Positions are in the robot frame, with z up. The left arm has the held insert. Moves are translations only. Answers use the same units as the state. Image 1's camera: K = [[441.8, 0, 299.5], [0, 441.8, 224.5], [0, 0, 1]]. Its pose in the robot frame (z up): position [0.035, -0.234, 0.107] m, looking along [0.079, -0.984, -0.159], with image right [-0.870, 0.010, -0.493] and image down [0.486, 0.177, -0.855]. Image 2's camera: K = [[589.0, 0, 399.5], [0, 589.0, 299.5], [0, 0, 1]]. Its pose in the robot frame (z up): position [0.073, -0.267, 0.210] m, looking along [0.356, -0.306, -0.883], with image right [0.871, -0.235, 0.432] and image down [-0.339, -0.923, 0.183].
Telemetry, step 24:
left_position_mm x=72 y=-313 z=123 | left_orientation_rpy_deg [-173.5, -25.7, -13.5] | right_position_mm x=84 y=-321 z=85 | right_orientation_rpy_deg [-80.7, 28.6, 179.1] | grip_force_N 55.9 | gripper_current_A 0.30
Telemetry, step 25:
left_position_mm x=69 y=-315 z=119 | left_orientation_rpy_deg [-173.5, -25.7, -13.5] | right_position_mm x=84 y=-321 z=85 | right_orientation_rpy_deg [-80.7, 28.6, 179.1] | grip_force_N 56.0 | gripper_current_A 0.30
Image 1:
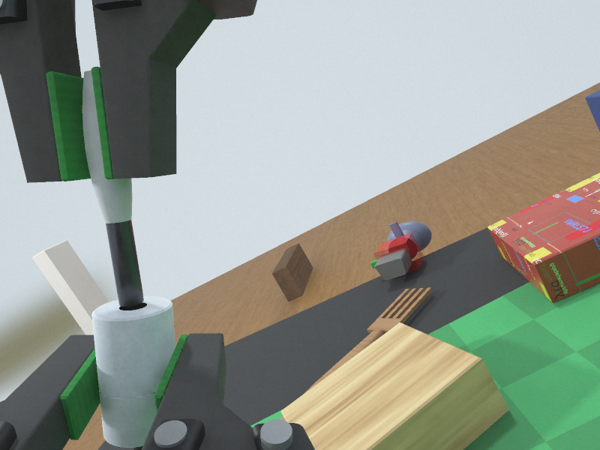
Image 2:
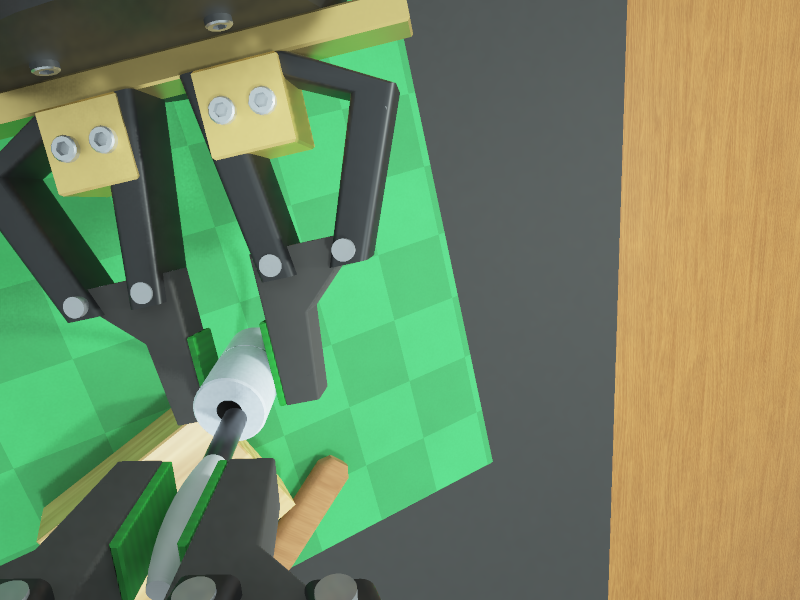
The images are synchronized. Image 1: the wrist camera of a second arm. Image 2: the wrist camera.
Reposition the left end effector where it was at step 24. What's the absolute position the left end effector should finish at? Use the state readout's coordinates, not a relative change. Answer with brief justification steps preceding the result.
Now at x=69 y=-315 z=119
Move by x=3 y=2 z=4
x: 69 + 3 = 72
y: -315 + 2 = -313
z: 119 + 4 = 123
Answer: x=72 y=-313 z=123
